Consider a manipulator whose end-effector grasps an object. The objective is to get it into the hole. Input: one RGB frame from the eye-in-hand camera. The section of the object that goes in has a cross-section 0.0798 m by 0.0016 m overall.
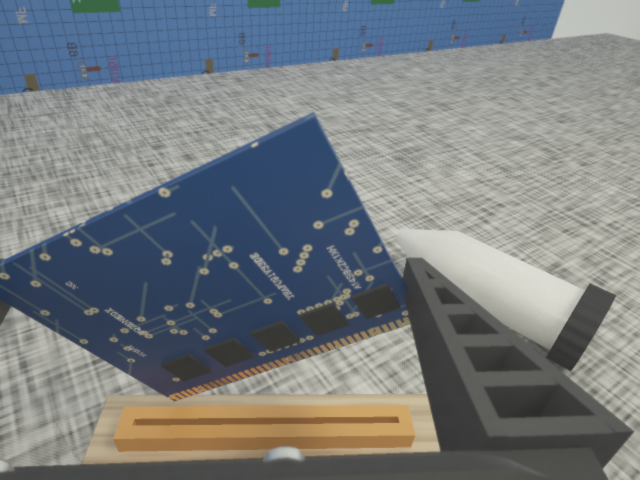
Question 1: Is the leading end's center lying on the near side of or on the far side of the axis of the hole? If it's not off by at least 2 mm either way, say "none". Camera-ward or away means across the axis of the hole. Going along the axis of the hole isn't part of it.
far side
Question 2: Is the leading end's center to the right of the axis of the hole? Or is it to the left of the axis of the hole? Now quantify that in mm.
5.5 mm right
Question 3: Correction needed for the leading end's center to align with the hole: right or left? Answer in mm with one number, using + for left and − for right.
5.5
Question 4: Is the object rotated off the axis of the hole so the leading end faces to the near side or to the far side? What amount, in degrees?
10° to the far side
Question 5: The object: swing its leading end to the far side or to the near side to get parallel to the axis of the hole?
near side
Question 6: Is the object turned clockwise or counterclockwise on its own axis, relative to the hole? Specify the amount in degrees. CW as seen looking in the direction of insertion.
0°
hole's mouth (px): x=269, y=420
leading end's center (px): x=289, y=361
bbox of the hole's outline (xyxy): [136, 416, 395, 425]
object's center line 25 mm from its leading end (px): x=242, y=317
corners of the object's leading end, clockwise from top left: x=180, y=395, x=415, y=317, x=417, y=322, x=179, y=400
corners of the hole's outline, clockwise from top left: x=138, y=418, x=394, y=416, x=395, y=423, x=136, y=425
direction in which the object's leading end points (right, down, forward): [0.42, 0.61, 0.67]
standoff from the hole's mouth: 21.6 mm
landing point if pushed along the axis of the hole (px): x=287, y=406
